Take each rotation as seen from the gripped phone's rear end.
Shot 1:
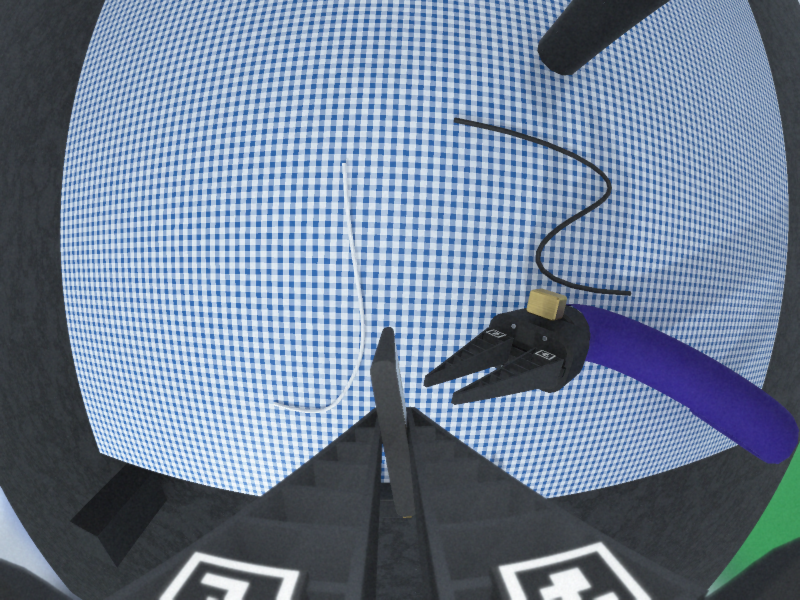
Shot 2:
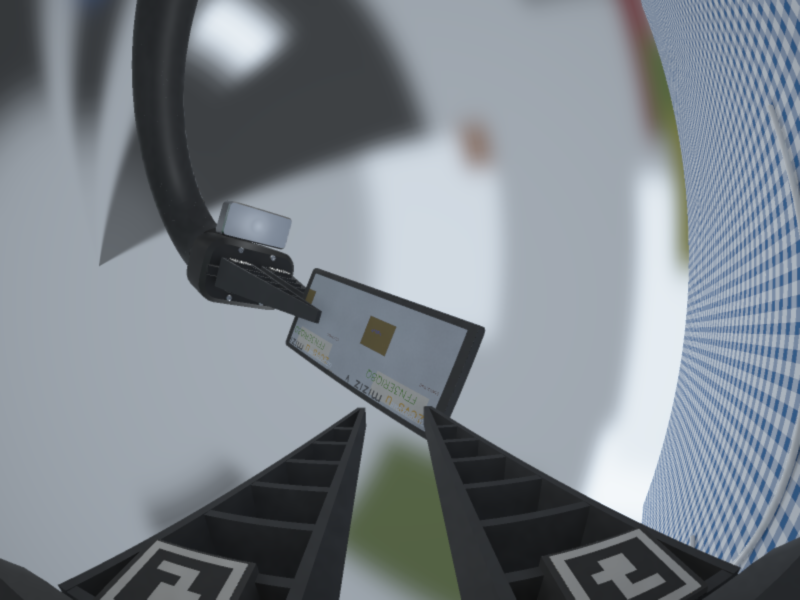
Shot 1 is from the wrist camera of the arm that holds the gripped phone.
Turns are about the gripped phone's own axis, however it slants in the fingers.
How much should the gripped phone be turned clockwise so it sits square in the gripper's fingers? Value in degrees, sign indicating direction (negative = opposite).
8
